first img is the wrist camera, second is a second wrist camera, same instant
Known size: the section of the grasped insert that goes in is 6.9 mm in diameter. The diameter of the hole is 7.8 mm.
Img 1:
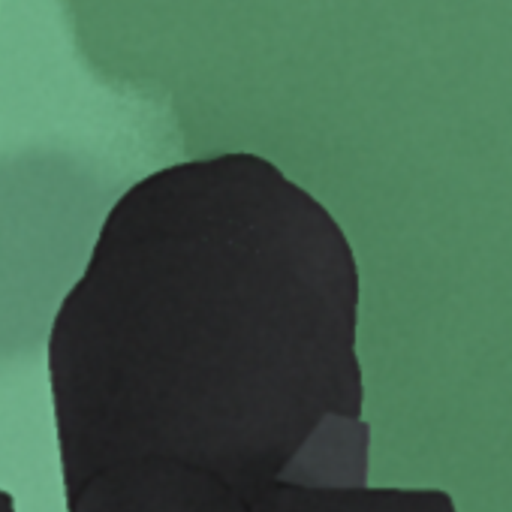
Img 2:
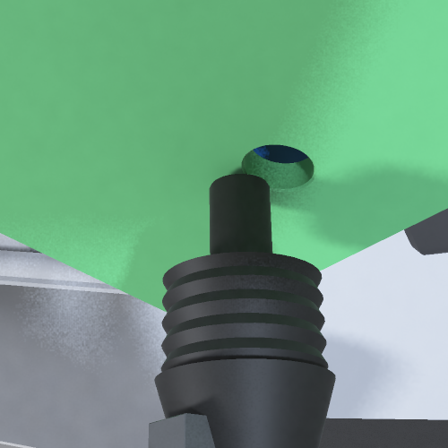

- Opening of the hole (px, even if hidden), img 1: (209, 239)
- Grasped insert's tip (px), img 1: (243, 193)
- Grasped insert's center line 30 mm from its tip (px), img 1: (181, 467)
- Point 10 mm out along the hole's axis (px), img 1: (224, 328)
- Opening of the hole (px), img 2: (278, 169)
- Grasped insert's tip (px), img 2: (239, 186)
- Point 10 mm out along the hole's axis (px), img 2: (268, 244)
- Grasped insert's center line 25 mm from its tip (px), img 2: (245, 410)
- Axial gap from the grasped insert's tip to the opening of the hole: 1 mm
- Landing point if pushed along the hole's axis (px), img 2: (240, 180)
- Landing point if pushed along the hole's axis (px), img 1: (242, 186)

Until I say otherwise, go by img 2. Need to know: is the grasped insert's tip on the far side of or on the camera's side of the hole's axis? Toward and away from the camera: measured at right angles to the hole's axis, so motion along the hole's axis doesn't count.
Far side

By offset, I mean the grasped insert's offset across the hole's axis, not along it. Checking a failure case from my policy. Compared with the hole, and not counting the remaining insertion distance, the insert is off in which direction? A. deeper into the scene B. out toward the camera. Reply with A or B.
A

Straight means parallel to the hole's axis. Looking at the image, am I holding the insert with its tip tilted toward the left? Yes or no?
Yes

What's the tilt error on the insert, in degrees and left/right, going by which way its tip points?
10° left

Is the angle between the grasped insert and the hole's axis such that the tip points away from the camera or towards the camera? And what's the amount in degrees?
Towards, 10 degrees

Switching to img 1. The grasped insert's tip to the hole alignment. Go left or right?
Left
